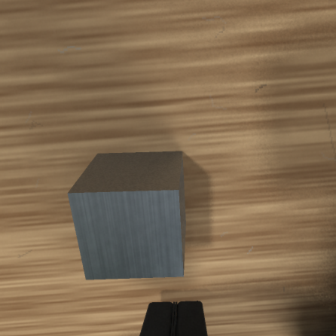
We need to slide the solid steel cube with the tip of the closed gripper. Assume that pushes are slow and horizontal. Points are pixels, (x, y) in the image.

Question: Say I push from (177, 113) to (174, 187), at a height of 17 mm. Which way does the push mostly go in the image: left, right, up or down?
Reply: down

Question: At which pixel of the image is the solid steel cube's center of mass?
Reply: (137, 210)

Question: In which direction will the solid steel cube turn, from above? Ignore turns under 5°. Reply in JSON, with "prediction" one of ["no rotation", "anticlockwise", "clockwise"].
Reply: {"prediction": "clockwise"}
